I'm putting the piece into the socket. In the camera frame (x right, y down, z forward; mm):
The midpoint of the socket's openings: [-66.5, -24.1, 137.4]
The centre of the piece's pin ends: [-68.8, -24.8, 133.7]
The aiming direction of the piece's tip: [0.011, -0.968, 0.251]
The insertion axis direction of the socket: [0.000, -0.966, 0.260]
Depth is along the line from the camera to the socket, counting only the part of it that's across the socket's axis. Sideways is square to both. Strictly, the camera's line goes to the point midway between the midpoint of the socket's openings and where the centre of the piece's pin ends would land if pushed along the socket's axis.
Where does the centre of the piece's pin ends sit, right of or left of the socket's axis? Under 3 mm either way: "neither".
Left
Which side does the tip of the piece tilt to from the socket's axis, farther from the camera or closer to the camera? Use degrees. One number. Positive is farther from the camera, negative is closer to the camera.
-1
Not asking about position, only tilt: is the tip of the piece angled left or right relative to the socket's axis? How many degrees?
0°
